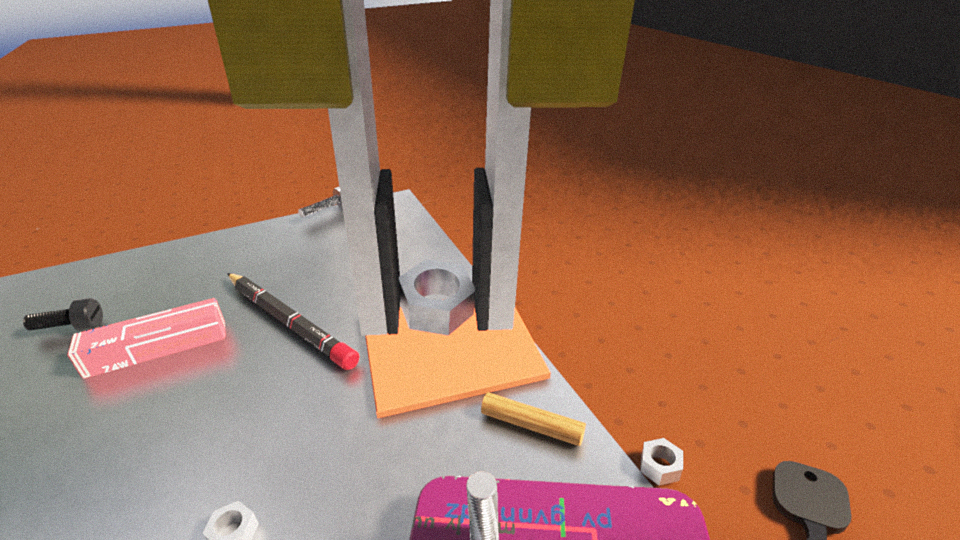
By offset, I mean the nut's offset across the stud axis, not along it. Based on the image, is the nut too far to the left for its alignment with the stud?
Yes
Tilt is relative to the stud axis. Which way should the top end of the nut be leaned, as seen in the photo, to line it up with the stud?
Left
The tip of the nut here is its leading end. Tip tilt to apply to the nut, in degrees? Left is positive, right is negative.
-5°
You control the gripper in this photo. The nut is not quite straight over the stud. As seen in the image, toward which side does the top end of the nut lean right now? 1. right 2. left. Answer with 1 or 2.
1
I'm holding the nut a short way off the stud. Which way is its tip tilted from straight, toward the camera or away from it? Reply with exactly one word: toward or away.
away
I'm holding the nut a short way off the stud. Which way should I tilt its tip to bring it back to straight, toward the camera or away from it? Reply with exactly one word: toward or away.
toward
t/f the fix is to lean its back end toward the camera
false
